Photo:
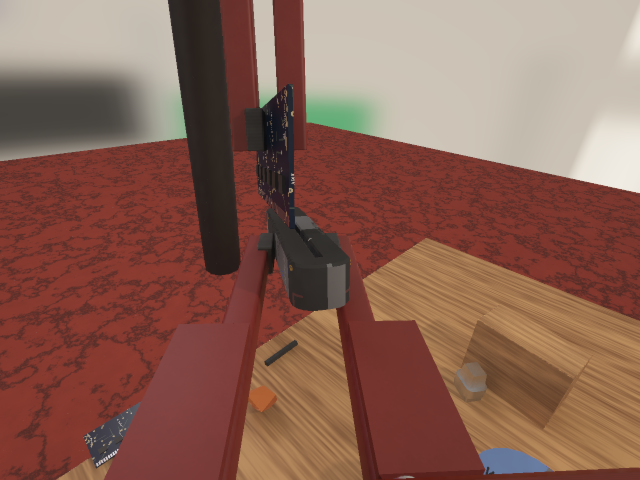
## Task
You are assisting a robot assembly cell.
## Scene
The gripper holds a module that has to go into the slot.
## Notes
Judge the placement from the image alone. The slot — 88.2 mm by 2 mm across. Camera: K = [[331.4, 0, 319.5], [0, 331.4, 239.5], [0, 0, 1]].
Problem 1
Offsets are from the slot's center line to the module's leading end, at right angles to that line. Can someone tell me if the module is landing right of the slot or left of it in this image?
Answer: It's landing left of it.
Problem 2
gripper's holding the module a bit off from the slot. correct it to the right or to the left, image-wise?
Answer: to the right
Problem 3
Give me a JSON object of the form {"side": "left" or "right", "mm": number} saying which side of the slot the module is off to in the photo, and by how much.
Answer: {"side": "left", "mm": 11}
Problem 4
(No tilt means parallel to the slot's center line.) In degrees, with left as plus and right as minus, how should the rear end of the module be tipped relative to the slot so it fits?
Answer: +2°
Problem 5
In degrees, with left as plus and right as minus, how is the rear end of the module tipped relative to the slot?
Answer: -2°
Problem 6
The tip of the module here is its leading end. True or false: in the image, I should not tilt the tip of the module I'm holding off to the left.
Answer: True
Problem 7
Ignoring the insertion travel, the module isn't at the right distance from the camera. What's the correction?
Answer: Move it farther from the camera.
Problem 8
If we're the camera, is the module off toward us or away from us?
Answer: toward us
